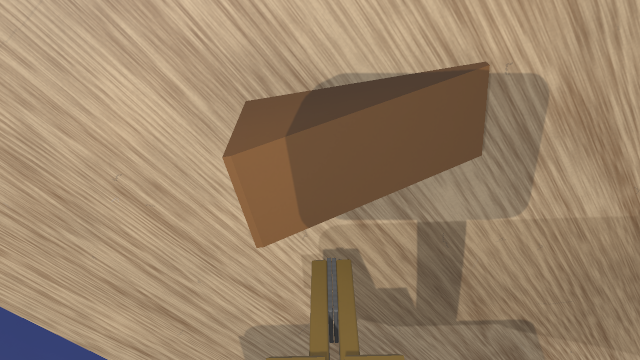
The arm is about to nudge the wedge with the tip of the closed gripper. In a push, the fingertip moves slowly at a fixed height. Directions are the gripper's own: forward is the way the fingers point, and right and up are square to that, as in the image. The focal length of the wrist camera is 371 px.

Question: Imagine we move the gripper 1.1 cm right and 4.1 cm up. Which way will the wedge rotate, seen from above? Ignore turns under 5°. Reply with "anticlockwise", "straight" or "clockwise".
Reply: anticlockwise

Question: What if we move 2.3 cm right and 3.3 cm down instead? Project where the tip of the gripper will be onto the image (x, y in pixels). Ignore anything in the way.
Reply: [391, 327]

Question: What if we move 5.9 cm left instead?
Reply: [166, 278]
